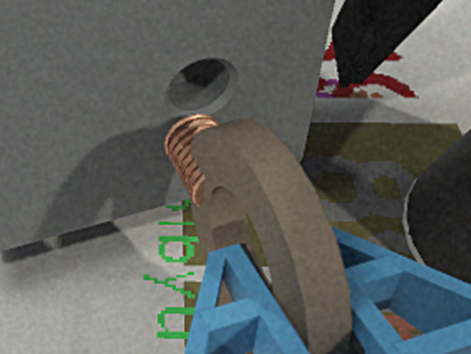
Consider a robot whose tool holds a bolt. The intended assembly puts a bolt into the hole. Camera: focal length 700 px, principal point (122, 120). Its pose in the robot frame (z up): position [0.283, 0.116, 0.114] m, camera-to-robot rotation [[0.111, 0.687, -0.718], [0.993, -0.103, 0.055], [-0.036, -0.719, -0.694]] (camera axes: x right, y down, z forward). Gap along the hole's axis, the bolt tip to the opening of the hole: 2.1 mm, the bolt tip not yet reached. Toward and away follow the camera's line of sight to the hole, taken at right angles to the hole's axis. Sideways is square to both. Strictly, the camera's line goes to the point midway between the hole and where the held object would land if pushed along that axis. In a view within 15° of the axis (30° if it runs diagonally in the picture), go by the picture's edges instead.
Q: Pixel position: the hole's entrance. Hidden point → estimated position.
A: (201, 89)
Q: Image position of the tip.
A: (190, 135)
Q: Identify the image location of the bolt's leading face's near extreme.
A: (180, 118)
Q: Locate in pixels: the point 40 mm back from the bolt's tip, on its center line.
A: (315, 347)
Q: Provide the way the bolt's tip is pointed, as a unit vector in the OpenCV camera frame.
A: [-0.32, -0.65, 0.69]
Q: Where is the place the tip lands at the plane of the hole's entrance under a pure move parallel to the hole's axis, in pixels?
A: (186, 126)
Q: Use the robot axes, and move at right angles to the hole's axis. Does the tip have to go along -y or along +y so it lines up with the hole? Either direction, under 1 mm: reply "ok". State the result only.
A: +y
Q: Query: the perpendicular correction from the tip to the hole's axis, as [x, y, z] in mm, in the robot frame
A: [-0.5, 2.4, 7.4]
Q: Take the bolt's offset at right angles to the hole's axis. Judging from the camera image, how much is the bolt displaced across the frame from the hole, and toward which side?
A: 5.2 mm toward the left
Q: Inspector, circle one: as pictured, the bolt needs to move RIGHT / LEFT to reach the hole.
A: Right
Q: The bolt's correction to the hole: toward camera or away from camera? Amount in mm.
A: Toward camera, 5.9 mm.
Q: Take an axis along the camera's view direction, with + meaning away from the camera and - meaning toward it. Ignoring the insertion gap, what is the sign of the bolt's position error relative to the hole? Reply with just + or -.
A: +
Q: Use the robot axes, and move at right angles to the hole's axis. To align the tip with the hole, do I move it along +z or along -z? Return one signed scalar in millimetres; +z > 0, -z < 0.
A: 7.4
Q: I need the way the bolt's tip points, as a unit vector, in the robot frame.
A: [-0.98, -0.22, 0.00]
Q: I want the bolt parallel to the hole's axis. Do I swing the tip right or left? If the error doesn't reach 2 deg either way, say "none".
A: none
